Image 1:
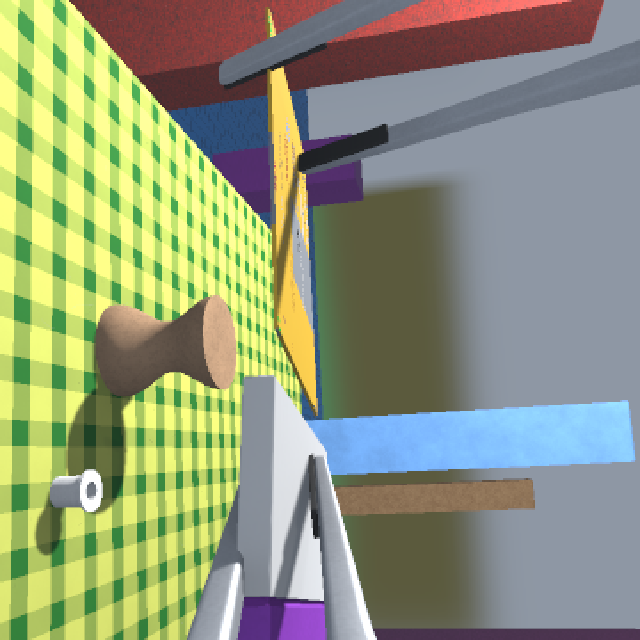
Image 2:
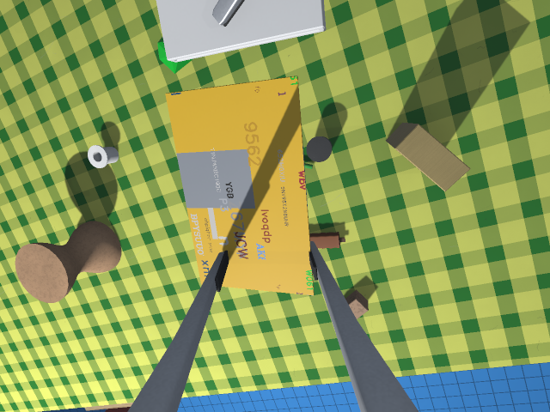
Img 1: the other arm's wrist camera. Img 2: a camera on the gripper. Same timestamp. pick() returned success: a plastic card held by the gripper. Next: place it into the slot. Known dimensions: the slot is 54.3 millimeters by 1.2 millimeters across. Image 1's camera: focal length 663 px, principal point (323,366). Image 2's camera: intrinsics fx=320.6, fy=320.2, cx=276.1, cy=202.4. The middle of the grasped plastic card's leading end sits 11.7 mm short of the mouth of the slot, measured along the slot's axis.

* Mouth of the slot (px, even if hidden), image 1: (292,420)
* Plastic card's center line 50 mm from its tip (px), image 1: (292,198)
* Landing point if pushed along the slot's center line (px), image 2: (221,51)
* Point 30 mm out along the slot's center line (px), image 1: (293,292)
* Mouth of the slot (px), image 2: (241,46)
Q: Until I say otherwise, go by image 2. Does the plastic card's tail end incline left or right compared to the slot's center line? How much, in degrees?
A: Left, 1°
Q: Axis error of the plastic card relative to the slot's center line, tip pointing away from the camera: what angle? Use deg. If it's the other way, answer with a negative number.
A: -3
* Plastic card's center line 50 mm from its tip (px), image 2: (244,213)
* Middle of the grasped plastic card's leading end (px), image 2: (226,85)
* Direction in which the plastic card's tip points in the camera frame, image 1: [0.05, 0.92, -0.38]
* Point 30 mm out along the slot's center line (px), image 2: (253,133)
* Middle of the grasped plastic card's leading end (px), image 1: (299,380)
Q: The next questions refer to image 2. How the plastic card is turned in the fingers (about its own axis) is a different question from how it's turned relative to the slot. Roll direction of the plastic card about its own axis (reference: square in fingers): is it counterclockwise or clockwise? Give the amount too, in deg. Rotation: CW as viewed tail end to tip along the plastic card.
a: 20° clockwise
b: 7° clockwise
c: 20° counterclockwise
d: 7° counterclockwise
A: c
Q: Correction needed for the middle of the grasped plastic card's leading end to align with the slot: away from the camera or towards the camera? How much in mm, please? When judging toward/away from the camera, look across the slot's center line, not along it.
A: Towards, 3.3 mm
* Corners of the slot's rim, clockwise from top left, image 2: (177,59), (314,30), (315,31), (179,60)
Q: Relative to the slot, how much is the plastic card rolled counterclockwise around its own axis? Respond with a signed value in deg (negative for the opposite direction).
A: 2
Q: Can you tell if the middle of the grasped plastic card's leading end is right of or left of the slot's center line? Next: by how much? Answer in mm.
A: Left, 7.3 mm
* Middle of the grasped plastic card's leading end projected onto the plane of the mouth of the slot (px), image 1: (299,430)
